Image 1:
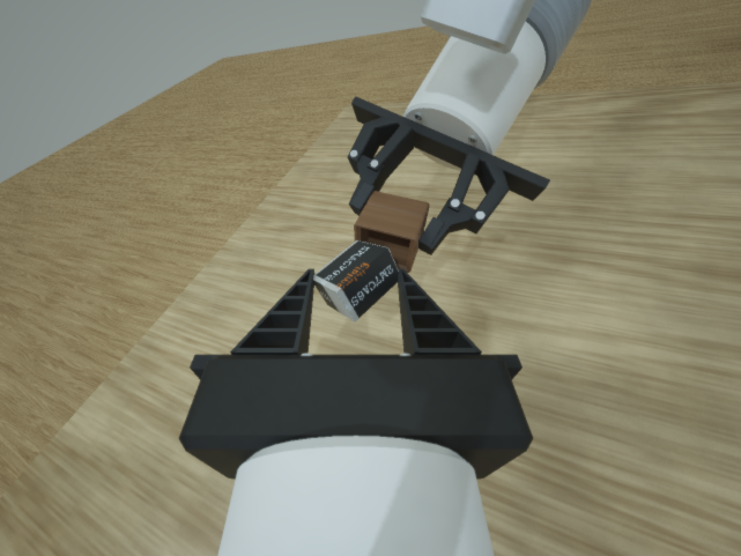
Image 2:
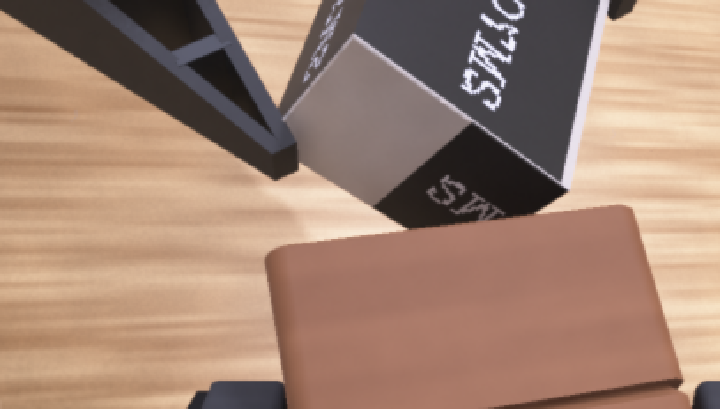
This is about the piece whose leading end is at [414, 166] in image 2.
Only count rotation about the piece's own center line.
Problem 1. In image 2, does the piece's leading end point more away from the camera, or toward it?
toward
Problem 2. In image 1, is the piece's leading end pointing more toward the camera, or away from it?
away
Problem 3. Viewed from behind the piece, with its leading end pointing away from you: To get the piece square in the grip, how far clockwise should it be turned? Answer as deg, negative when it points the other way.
+35
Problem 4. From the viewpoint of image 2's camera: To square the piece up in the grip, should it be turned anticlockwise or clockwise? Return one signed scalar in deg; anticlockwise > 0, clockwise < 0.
+35
